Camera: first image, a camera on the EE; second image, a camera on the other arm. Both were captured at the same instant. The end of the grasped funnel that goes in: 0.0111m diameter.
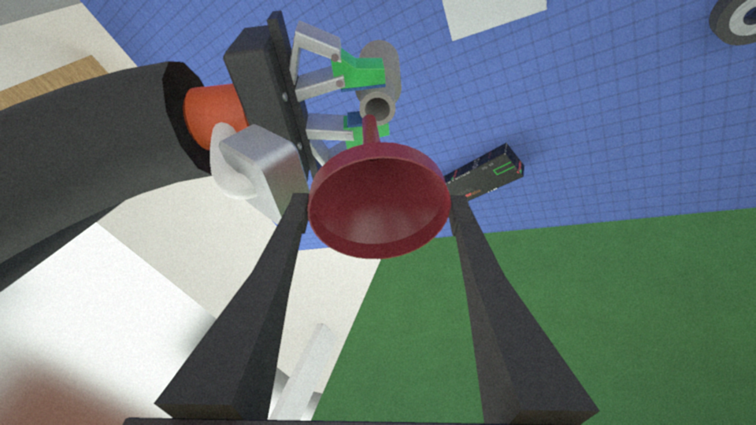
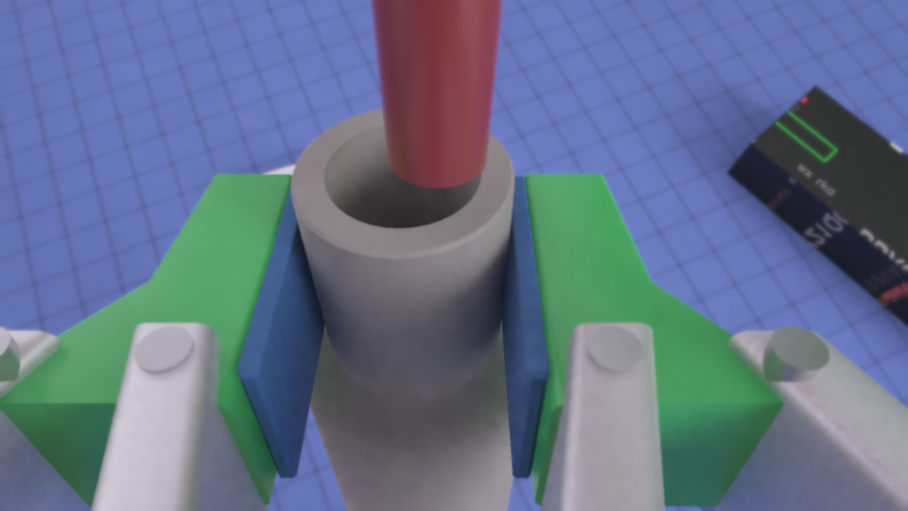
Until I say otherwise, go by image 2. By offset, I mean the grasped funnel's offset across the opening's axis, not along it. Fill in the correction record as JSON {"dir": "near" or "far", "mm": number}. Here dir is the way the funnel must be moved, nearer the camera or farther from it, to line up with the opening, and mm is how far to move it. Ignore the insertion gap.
{"dir": "far", "mm": 6}
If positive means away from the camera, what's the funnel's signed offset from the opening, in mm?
-6 mm
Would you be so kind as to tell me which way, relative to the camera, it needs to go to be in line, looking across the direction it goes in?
Away from the camera
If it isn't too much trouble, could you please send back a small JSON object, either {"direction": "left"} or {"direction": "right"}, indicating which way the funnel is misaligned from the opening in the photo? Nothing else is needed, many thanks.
{"direction": "right"}
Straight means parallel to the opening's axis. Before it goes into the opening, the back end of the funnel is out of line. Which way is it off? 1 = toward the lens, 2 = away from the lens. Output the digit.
2
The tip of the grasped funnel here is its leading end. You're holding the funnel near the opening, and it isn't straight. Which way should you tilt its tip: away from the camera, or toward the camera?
away
